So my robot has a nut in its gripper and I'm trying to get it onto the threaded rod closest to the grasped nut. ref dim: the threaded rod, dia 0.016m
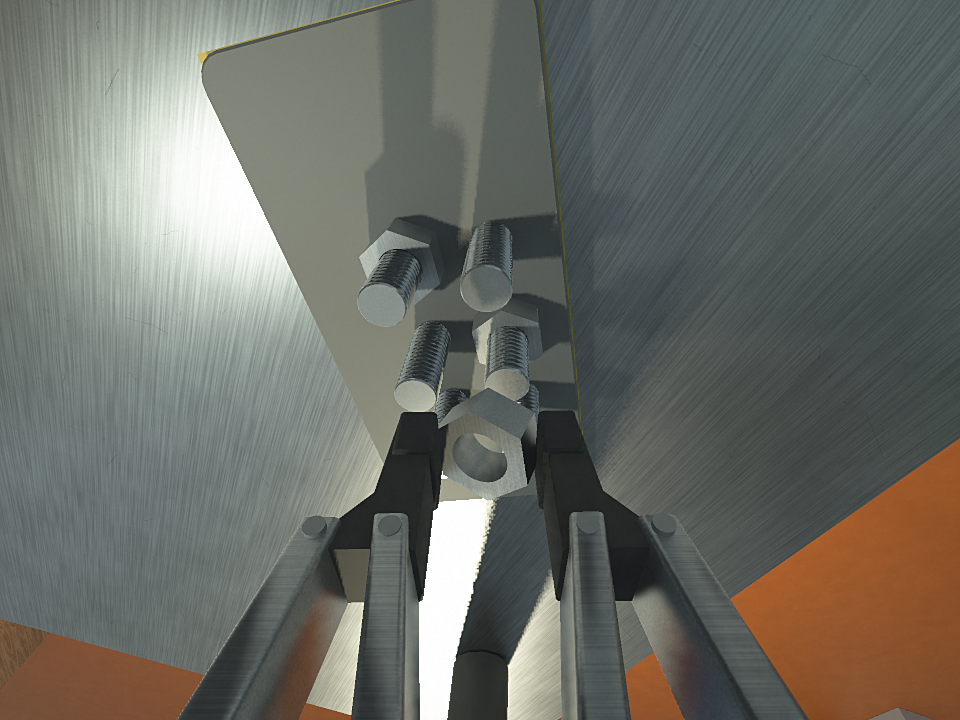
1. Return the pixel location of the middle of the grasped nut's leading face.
[496, 430]

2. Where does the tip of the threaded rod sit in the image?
[506, 385]

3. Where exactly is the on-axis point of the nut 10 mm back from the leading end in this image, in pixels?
[484, 450]

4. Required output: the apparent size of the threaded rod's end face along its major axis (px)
42

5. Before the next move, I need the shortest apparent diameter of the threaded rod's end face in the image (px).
33

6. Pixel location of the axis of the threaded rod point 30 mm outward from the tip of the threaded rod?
[504, 451]

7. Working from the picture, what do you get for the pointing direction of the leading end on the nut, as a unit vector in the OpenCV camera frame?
[0.36, -0.42, 0.83]

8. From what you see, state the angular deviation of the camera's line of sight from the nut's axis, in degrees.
40

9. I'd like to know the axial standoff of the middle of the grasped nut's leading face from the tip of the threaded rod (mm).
23

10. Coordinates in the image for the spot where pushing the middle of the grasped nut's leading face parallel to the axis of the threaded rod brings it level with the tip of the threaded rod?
[498, 383]

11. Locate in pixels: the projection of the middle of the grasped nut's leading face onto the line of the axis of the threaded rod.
[505, 433]

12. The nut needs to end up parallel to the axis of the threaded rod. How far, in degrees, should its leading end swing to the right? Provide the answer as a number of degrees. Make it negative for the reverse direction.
-18

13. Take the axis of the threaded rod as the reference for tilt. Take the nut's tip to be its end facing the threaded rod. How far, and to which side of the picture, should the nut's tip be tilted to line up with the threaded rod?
18° to the left

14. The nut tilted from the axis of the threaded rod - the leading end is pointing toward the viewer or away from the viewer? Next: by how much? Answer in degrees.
8 degrees away

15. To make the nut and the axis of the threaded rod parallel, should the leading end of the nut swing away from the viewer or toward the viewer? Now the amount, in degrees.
8 degrees toward

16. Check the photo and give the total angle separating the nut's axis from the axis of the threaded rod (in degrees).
20
